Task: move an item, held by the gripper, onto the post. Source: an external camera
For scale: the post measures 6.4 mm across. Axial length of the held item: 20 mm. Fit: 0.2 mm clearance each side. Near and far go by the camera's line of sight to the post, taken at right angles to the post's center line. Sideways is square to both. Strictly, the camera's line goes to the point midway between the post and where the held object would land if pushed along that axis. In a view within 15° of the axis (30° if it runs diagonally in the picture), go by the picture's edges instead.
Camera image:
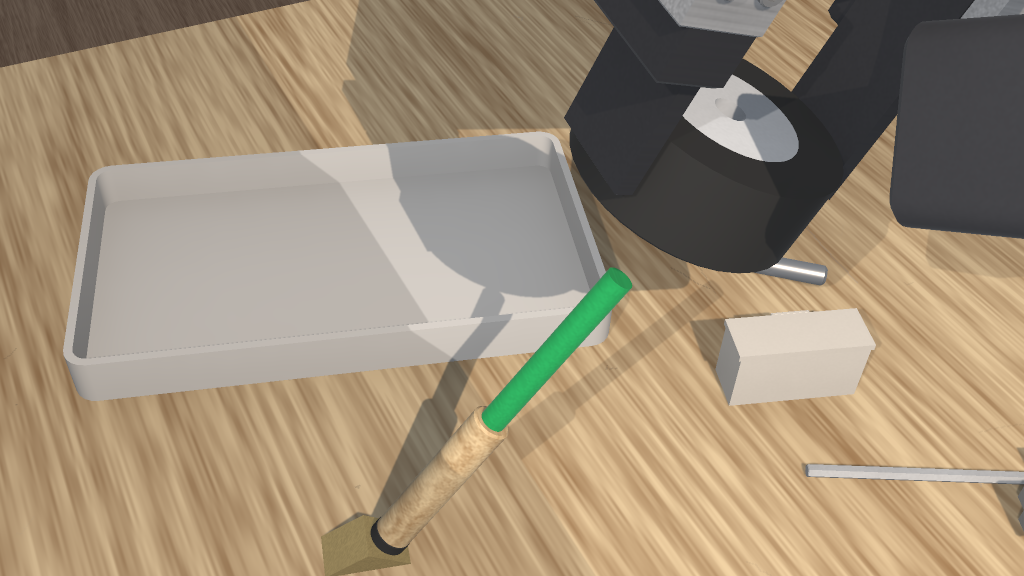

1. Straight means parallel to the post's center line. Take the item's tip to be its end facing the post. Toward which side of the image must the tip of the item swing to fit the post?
Left

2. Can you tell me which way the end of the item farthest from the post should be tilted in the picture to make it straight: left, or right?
Right

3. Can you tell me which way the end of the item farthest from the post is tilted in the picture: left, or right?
Left

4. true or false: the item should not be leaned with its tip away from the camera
true

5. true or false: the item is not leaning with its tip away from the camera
false

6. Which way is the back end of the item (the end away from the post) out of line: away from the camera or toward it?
Toward it

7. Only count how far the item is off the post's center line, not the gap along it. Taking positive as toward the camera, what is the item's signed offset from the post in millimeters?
+2.6 mm

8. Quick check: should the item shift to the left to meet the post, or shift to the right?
It should shift to the right.
